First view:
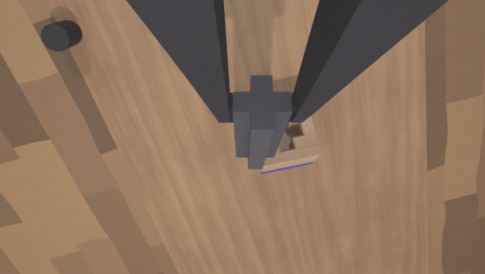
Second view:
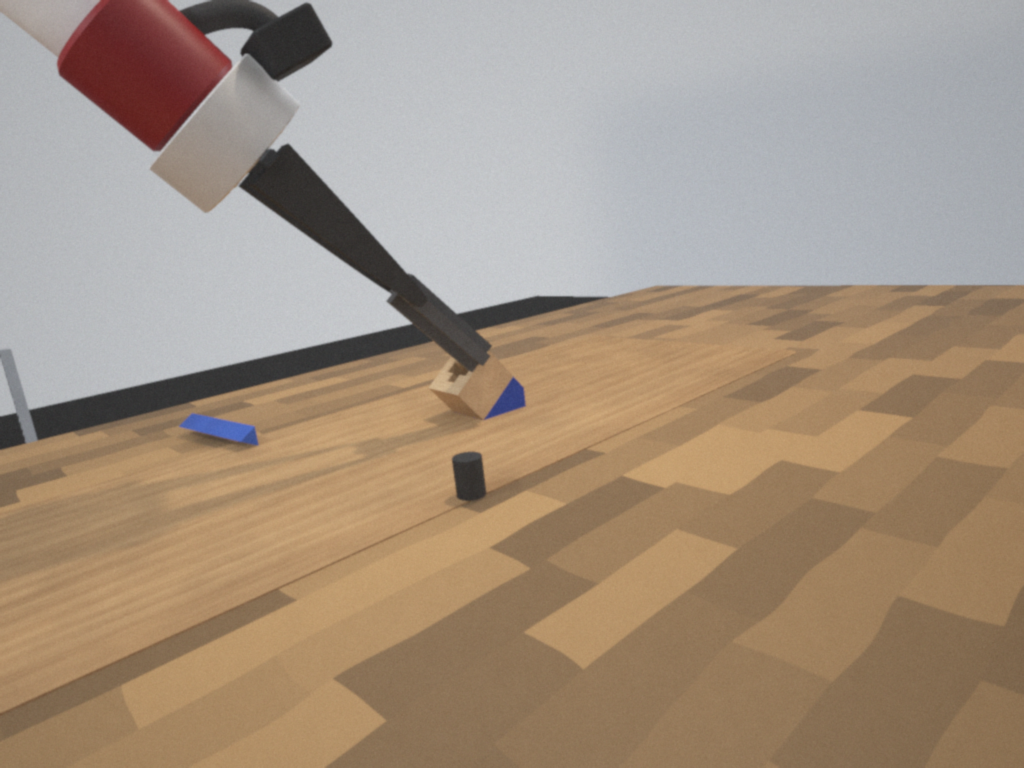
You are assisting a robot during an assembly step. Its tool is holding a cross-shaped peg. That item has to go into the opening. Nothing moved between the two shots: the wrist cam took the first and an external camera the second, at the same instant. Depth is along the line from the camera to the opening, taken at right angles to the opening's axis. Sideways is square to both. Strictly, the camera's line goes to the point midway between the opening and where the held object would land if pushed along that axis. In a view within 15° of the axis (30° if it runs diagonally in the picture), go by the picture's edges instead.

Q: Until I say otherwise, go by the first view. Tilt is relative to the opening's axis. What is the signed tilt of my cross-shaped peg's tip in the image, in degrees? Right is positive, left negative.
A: -3.6°
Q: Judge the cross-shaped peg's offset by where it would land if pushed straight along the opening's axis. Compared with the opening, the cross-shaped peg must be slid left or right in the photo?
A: Right
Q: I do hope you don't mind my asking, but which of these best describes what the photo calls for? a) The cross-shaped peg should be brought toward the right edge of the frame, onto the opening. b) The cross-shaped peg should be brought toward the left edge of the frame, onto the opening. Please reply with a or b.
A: a
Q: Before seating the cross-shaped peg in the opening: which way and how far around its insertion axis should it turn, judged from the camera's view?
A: counterclockwise 11.1°
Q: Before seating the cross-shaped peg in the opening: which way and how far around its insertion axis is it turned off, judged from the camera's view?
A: clockwise 11.1°
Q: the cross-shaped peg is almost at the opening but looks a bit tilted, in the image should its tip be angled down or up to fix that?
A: its tip should be angled up.
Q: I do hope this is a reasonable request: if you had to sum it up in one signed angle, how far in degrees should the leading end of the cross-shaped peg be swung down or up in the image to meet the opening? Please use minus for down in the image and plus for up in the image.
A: +4.3°
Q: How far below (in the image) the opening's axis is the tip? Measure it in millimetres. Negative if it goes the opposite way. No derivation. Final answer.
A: 13.2
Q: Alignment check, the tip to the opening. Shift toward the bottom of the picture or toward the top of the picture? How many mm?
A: up, 13.2 mm
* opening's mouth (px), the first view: x=283, y=131
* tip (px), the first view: x=255, y=150
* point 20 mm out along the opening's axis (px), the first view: x=285, y=123
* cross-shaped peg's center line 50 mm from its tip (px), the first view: x=258, y=124
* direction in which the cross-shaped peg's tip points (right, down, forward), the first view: [0.00, 0.29, 0.96]
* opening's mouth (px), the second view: x=459, y=368
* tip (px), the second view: x=479, y=357
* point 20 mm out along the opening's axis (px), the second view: x=442, y=351
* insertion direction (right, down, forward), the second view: [0.58, 0.60, 0.55]
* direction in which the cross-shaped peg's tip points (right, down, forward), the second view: [0.65, 0.56, 0.51]
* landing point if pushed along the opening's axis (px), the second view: x=482, y=361
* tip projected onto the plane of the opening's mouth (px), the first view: x=255, y=151
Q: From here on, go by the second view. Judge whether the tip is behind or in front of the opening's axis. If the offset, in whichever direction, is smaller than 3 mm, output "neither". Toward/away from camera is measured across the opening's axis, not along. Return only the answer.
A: in front
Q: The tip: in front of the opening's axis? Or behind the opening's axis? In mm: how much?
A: in front, 16.3 mm
